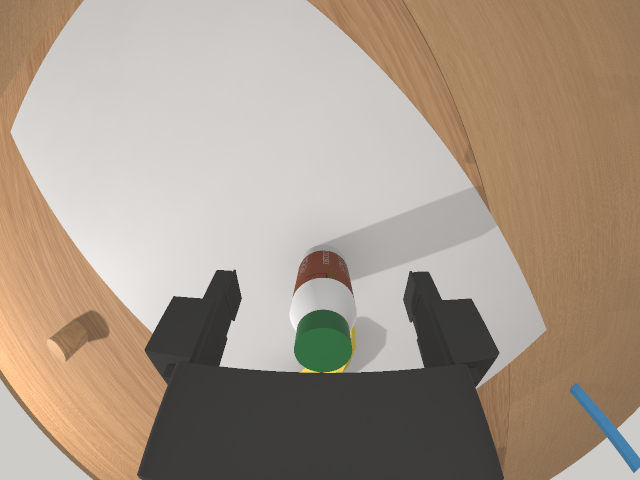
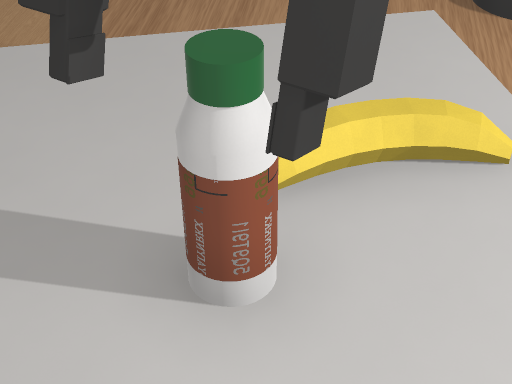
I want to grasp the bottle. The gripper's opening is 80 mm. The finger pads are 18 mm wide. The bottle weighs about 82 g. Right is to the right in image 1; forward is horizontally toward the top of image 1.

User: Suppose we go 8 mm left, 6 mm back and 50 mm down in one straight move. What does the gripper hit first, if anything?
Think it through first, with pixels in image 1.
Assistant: Path of the gripper's tip: (322, 286) to (310, 261)
Height above the table: 100 mm to 50 mm
After 41 mm, the body of the gripper hits the bottle at (351, 344).
Answer: The bottle
